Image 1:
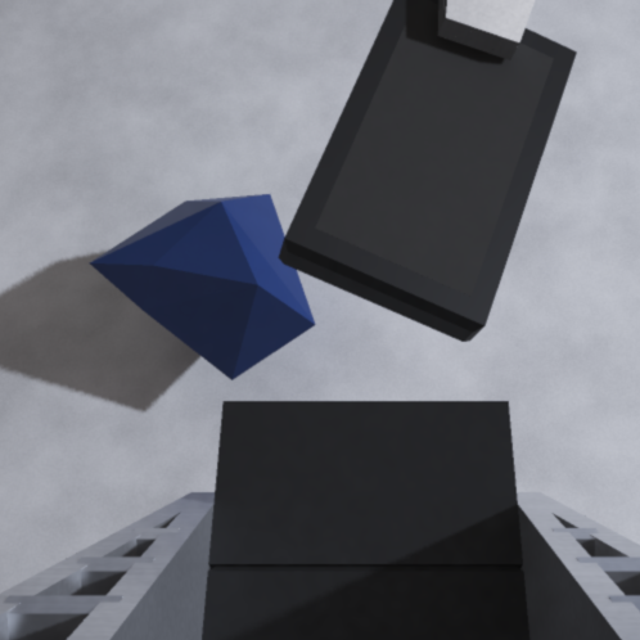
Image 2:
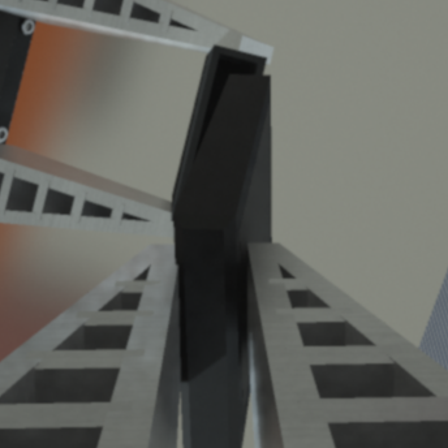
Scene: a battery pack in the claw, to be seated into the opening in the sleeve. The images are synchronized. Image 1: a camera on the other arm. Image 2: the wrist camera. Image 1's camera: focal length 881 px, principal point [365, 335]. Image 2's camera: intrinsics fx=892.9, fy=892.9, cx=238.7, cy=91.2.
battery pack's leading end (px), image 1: [377, 298]
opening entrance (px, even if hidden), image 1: [365, 419]
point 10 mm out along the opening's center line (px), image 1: [365, 356]
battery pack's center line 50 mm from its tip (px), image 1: [469, 64]
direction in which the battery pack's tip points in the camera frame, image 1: [-0.34, 0.86, -0.38]
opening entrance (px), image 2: [219, 139]
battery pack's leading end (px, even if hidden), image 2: [252, 161]
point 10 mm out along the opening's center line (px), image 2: [222, 141]
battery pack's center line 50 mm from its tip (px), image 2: [218, 300]
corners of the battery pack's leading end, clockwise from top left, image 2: [237, 79], [264, 79], [265, 238], [240, 237]
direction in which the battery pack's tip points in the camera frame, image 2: [0.10, -0.30, 0.95]
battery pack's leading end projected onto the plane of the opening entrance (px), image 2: [242, 153]
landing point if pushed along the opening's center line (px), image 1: [378, 434]

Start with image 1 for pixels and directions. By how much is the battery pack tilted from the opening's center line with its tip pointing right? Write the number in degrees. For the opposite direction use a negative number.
-20

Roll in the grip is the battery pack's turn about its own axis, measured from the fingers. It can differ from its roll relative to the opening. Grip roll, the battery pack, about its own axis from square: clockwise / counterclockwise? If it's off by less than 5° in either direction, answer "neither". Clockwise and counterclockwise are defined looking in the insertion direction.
neither

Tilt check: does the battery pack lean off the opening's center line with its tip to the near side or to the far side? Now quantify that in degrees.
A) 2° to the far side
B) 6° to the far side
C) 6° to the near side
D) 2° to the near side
B

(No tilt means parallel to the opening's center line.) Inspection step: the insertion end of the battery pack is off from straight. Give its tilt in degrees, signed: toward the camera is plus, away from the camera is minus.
-6°

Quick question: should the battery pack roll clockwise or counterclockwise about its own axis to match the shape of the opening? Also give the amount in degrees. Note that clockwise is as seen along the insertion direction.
clockwise, 14°

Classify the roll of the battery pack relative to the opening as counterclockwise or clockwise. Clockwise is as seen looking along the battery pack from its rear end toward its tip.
counterclockwise

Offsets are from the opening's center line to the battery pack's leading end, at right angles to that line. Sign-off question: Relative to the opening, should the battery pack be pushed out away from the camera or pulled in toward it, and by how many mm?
In toward the camera, 5.4 mm

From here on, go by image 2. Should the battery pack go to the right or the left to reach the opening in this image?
The left

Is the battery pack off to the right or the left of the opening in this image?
The right

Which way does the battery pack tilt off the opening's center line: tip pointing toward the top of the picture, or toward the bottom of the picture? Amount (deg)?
up, 18°

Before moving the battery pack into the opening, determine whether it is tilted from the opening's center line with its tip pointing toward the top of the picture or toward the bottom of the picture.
up
